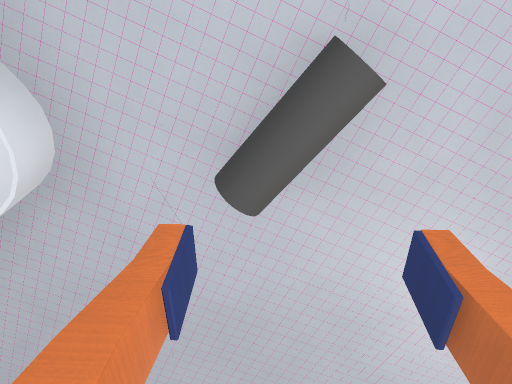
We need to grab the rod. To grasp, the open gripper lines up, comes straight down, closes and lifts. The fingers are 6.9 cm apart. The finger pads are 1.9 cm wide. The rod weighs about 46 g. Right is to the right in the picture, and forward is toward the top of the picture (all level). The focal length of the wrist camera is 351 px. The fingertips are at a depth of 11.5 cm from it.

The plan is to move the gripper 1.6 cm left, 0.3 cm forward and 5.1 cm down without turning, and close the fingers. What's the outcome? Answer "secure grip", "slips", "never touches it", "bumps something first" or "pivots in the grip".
slips
